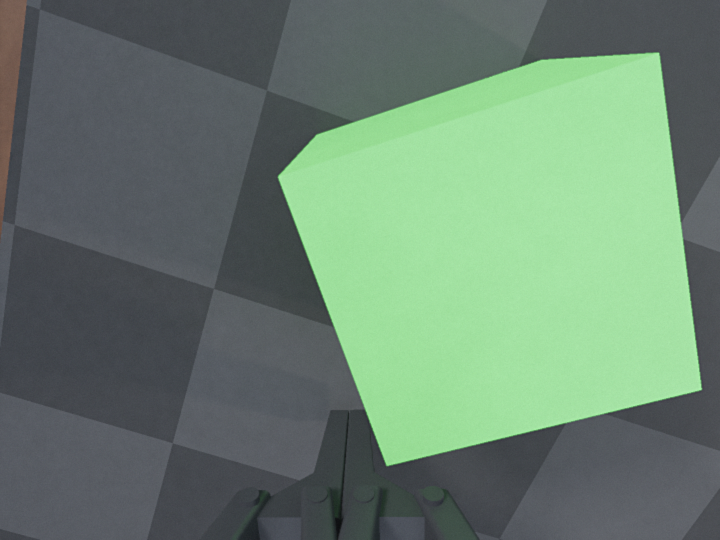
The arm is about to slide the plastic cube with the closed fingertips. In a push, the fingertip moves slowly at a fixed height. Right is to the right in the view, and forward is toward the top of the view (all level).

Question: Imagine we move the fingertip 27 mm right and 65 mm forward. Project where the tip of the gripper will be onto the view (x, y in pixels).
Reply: (457, 208)

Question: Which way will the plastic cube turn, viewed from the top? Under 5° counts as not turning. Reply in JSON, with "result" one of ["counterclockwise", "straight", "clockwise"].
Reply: {"result": "clockwise"}
